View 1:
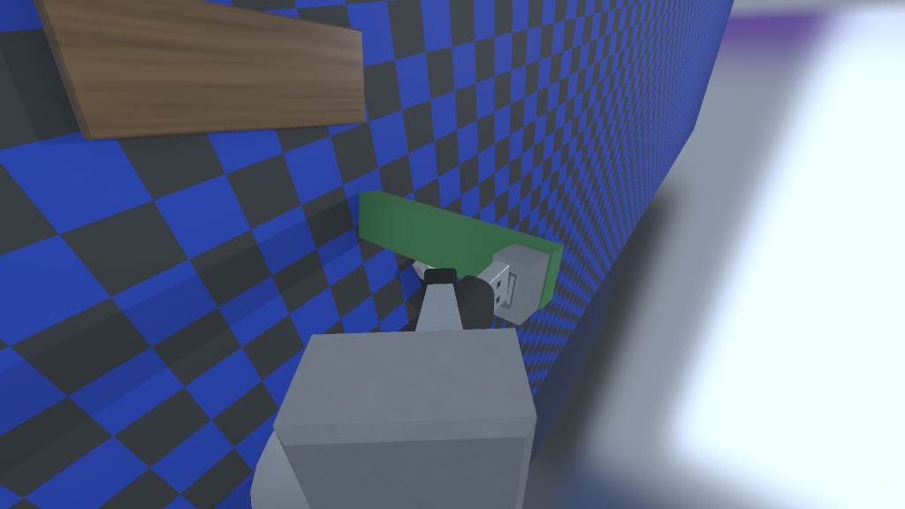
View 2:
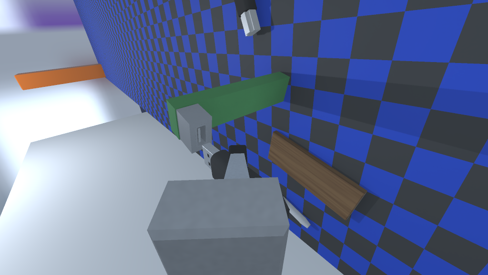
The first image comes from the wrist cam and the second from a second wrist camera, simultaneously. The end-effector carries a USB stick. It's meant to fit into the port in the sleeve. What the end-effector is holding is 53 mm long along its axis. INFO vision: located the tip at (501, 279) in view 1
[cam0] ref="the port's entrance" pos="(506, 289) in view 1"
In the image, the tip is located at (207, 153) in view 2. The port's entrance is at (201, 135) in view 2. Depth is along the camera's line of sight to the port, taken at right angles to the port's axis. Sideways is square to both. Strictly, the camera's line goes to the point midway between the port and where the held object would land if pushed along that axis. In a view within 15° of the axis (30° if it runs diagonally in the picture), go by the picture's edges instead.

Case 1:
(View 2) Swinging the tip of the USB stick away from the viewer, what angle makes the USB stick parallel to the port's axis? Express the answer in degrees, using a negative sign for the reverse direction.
-10
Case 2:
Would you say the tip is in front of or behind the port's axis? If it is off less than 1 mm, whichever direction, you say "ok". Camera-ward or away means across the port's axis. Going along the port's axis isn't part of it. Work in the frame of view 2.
Behind
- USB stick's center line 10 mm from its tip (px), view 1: (482, 297)
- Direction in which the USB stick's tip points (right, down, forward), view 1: [0.60, -0.43, 0.68]
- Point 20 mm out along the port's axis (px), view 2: (222, 158)
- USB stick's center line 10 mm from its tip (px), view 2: (217, 162)
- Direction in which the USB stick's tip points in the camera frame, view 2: [-0.63, -0.39, 0.67]
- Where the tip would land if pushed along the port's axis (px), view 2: (200, 145)
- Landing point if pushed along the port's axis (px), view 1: (512, 272)
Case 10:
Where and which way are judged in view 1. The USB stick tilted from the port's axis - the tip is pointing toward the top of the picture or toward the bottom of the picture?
Up
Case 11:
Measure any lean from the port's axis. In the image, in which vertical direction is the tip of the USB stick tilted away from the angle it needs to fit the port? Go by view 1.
Up
